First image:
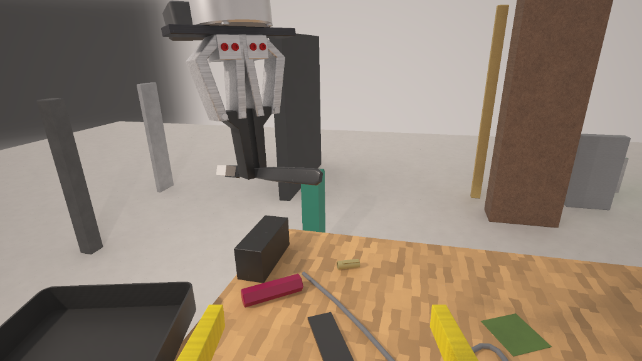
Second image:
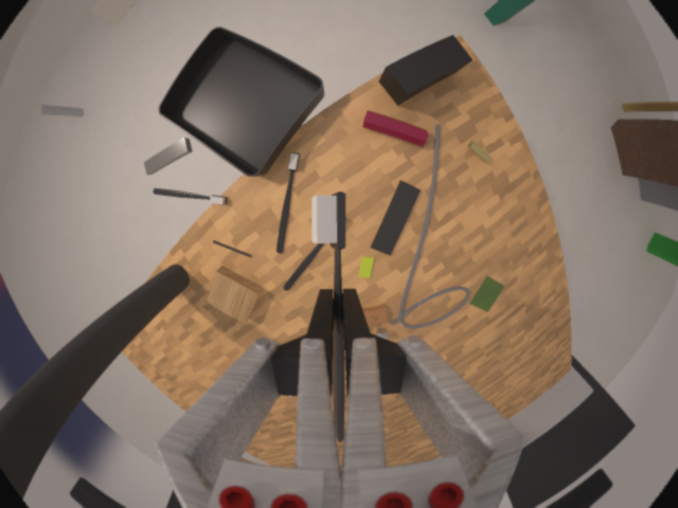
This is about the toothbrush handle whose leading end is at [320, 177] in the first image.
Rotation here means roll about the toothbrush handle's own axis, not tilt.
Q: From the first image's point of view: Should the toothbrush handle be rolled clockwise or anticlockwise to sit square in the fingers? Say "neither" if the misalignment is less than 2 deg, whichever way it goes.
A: Anticlockwise

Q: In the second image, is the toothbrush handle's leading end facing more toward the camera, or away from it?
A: Away

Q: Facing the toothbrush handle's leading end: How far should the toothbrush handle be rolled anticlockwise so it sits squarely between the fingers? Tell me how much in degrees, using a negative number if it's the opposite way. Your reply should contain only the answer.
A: 19
